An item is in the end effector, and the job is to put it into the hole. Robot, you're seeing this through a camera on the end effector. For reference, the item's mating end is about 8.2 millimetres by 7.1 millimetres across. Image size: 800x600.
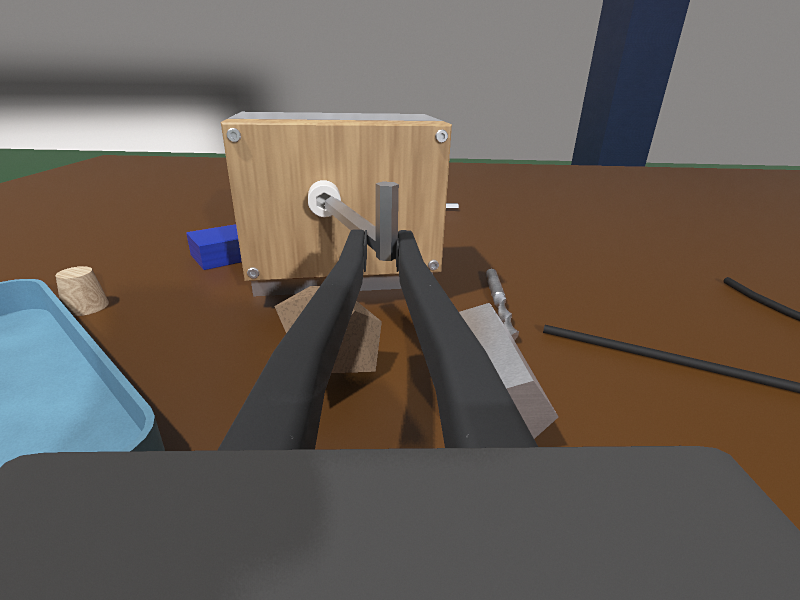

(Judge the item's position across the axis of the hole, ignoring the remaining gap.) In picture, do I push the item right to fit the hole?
No

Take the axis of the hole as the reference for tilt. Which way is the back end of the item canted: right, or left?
It's canted right.

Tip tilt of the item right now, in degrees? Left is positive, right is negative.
+16°

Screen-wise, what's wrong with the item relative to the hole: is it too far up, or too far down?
It's too far down on the screen.
